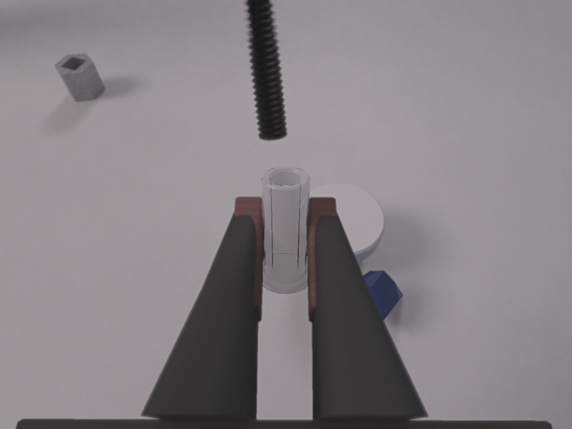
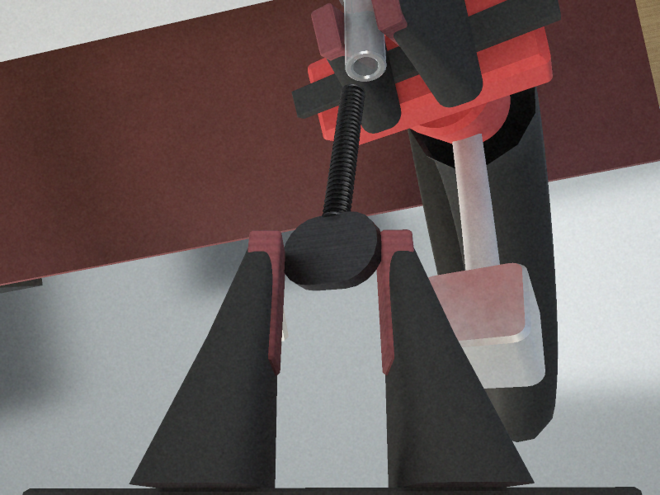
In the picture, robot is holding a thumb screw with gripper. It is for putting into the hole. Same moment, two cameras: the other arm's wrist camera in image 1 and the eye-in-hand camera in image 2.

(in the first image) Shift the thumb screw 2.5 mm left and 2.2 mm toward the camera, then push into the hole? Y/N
No. That move goes the wrong way. Tilt the thumb screw's tail end 5° right and 6° toward the camera, pivoting on its tip. Move the thumb screw 2.5 mm right and 2.2 mm toward the camera. Then push it straight in.
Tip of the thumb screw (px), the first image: [273, 136]
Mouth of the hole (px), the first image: [285, 176]
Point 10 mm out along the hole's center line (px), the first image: [285, 130]
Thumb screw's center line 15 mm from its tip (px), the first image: [264, 56]
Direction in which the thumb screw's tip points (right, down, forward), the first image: [0.09, 0.88, 0.47]
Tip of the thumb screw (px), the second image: [353, 91]
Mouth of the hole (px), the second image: [365, 68]
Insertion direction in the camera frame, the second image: [0.00, -0.92, 0.38]
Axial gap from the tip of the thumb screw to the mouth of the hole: 7.9 mm
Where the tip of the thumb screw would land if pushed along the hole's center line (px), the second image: [352, 66]
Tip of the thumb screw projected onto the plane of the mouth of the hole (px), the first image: [273, 171]

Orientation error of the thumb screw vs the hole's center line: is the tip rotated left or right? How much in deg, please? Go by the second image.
7° right

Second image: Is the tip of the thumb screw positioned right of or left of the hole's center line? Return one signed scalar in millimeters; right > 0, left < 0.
-3.2

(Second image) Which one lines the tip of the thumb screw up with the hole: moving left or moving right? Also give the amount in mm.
3.2 mm right
